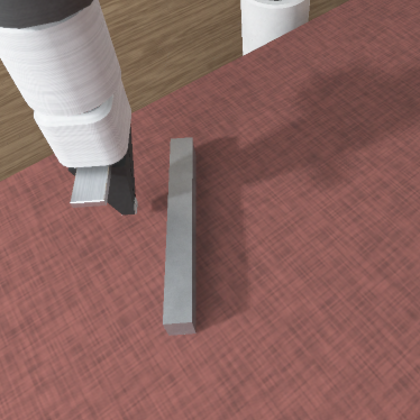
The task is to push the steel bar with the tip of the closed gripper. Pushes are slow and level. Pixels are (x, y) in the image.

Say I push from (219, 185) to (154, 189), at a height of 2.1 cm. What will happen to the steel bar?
It slides, and turns counterclockwise by about 25° (seen from above).
